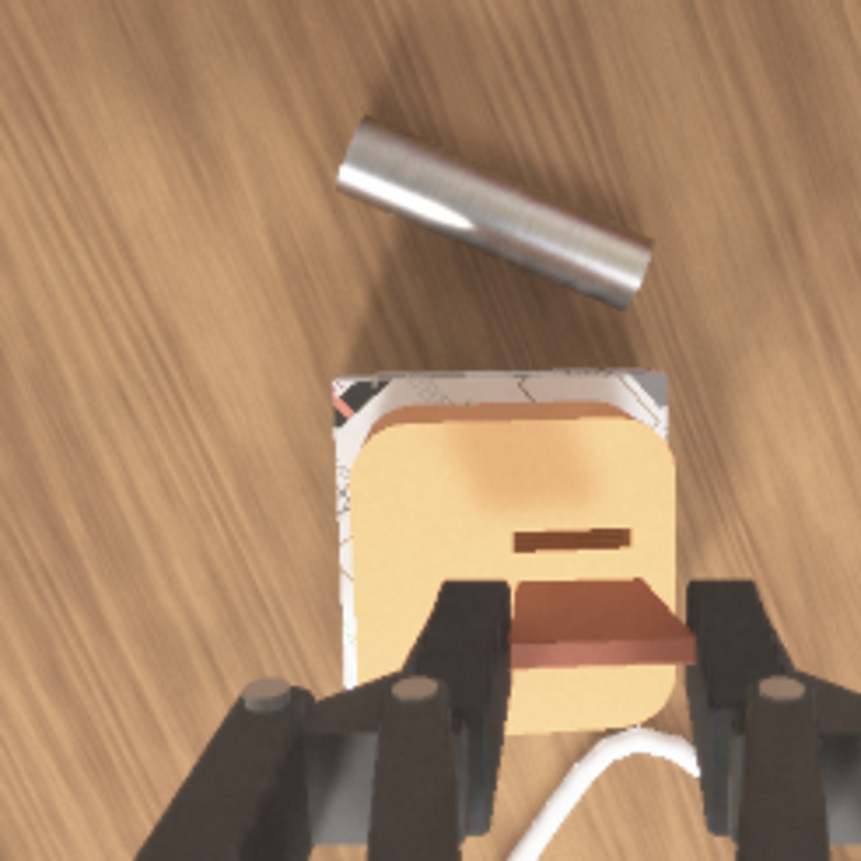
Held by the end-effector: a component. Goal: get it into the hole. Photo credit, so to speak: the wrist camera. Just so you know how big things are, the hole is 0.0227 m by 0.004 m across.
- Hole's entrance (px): (573, 540)
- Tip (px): (579, 589)
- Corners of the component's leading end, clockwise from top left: (516, 581), (641, 577), (642, 596), (516, 600)
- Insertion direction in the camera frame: [-0.14, -0.14, 0.98]
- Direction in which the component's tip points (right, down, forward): [-0.06, 0.01, 1.00]
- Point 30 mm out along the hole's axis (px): (594, 579)
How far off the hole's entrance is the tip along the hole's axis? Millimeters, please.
Hard to tell when looking along the axis: about 1 to 24 mm. A side view would help.
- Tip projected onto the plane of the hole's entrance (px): (568, 565)
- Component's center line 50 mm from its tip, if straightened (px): (625, 685)
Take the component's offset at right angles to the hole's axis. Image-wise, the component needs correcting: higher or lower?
Higher
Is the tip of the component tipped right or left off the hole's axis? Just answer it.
Right
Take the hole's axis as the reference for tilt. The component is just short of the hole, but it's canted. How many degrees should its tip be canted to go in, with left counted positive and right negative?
+5°
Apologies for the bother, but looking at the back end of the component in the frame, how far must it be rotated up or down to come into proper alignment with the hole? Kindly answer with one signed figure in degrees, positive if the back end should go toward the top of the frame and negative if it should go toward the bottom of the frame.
-8°
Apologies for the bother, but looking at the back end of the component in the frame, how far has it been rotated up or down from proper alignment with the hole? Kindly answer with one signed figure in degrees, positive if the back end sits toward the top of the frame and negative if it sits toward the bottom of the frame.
+8°
